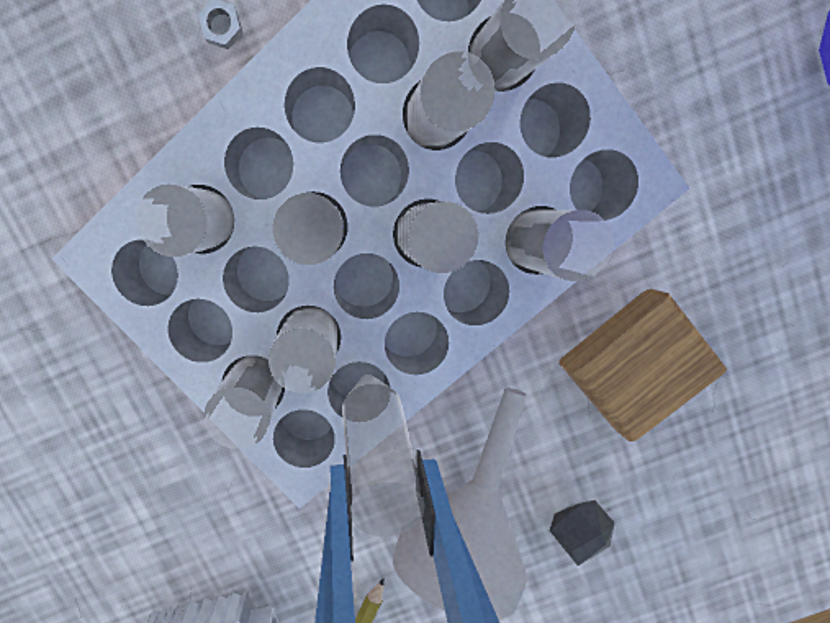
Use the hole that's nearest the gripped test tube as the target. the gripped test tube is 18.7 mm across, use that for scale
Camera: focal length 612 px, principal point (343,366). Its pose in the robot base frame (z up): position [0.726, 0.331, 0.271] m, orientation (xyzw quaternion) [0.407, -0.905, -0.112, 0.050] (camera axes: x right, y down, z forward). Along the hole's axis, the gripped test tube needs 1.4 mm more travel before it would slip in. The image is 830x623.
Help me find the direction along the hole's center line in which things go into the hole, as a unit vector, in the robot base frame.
[0.00, 0.00, -1.00]
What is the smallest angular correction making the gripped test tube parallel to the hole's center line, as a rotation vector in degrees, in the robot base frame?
[9, 15, 0]
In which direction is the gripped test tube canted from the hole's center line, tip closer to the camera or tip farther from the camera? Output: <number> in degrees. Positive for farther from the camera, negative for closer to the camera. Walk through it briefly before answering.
Tip at (367,380)
50 mm back along its center line: (383,481)
If it were straight, that would be at (375,432)
The difference has a component of 53.3 px farther from the camera
At about 3.59 px/mm, that's 53.3 / 3.59 = 14.8 mm
Its rear end leans asin(14.8 / 50) = 17° that way, so its tip points closer to the camera
Final answer: -17
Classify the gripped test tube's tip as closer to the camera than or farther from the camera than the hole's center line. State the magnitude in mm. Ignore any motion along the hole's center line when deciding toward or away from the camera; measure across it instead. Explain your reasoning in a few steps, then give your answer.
Tip at (367,380), hole at (359,392)
Gap along the axis ≈ 1.4 mm
Pushed straight in, it lands at (367,378)
Its miss has a component of 12.5 px closer to the camera
Scale that way ≈ 2.85 px/mm
Offset = 12.5 / 2.85 = 4.4 mm
Final answer: 4.4 mm closer
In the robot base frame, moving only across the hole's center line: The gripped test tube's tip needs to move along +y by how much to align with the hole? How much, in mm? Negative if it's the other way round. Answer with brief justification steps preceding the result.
Move right ≈ -3.3 mm, along [-0.57, -0.82, 0.00]
Move farther from the camera ≈ 4.4 mm, along [-0.82, 0.57, 0.00]
y: -3.3 × -0.82 + 4.4 × 0.57 = 5.2 mm
Final answer: +5.2
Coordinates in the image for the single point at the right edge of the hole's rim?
(390,388)
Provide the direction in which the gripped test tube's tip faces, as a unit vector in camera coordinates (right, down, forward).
[-0.05, -0.52, 0.85]
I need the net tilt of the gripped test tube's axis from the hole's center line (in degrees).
17
